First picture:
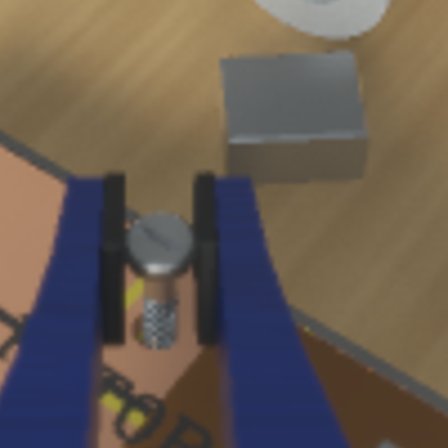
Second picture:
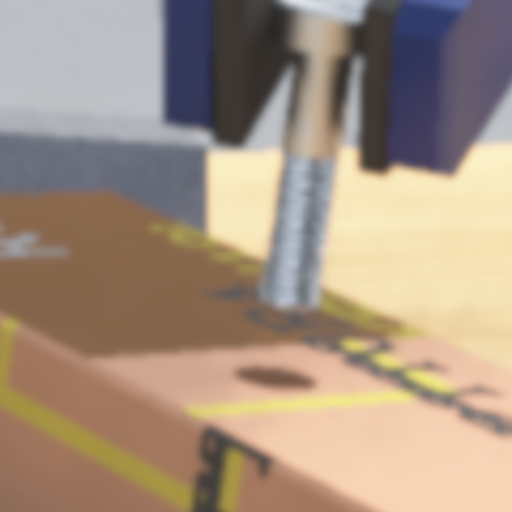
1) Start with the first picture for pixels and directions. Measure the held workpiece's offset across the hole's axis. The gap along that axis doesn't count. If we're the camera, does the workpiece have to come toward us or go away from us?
away from us
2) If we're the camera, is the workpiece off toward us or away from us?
toward us
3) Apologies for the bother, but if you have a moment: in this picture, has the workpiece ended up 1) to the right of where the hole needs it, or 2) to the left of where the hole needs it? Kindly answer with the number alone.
1
